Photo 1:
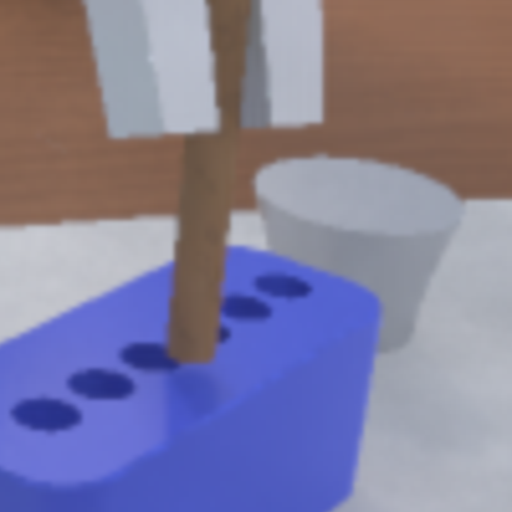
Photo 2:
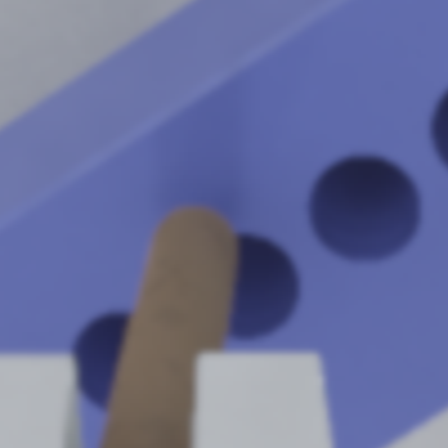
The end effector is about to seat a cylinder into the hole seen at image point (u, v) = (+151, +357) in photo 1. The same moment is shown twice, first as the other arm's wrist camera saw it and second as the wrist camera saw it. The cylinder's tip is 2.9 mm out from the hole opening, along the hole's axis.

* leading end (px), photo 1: (190, 353)
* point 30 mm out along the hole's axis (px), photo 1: (167, 180)
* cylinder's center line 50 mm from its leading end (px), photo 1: (219, 45)
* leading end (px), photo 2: (194, 247)
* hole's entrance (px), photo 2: (244, 286)
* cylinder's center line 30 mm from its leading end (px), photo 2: (160, 419)
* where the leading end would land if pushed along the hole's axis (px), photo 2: (197, 234)
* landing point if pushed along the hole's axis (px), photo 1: (188, 369)
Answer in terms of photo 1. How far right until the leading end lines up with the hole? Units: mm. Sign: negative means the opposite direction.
-6.0
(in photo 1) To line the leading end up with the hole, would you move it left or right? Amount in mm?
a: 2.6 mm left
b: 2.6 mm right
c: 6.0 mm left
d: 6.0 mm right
c
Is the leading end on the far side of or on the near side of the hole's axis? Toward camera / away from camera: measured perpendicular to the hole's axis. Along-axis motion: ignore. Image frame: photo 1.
near side
